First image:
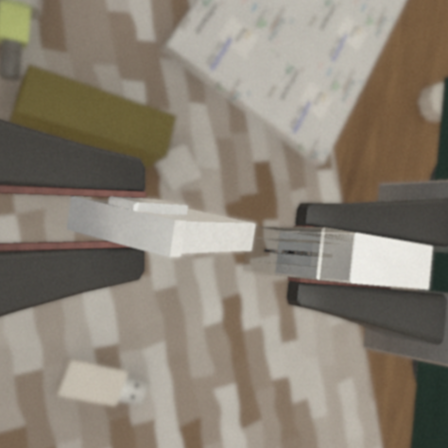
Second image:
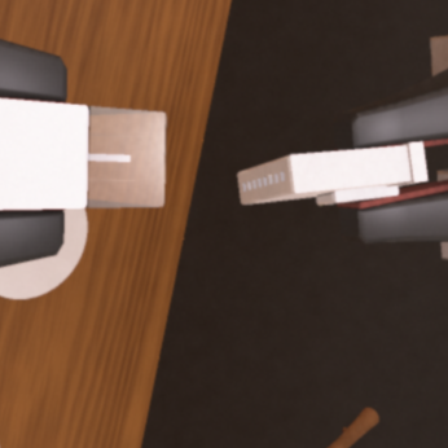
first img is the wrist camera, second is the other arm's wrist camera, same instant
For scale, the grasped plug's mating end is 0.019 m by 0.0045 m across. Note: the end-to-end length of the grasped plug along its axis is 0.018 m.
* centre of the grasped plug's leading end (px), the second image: (262, 182)
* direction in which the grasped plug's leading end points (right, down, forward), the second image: [-0.85, 0.10, -0.52]
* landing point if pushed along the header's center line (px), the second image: (128, 180)
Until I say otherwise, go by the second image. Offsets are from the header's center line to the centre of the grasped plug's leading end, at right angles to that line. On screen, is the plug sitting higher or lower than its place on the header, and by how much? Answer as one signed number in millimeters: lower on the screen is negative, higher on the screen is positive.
-2.5 mm
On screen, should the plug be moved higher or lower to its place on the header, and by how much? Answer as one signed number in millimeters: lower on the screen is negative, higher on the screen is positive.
+2.5 mm
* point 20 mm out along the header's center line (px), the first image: (185, 239)
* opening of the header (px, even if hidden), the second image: (108, 157)
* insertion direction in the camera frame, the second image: [-0.65, 0.00, -0.76]
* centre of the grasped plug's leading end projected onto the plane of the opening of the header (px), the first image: (295, 239)
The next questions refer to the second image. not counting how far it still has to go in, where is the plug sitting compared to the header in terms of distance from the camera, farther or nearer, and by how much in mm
nearer, 4.3 mm
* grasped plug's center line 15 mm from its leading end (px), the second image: (366, 171)
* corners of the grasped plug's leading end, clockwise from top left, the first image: (169, 204), (256, 223), (252, 250), (166, 229)
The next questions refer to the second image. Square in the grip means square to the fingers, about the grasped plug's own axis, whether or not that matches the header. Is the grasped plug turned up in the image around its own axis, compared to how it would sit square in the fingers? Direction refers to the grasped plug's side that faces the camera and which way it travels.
yes
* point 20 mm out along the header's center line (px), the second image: (252, 162)
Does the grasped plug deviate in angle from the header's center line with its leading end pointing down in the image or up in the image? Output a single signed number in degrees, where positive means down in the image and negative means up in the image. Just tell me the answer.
6
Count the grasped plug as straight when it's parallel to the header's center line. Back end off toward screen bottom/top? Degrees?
Toward screen top, 6°
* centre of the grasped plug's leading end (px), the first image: (209, 226)
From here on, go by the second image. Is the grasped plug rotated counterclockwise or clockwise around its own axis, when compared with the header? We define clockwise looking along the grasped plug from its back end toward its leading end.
clockwise
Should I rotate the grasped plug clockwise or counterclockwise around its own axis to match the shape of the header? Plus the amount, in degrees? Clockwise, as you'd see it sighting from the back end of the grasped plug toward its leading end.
counterclockwise, 8°
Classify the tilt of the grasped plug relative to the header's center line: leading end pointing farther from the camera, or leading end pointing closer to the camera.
farther
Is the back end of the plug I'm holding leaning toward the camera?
Yes.
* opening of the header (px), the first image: (279, 250)
